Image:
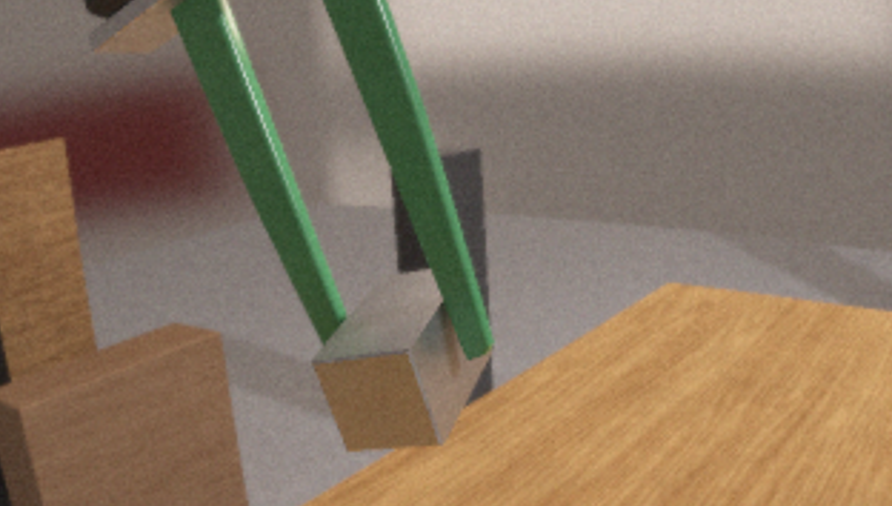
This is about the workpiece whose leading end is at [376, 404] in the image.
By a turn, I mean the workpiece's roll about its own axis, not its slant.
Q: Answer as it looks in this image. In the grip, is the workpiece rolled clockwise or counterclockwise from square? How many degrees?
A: 12° clockwise
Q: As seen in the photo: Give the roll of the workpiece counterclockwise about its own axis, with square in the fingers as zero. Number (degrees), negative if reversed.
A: -12
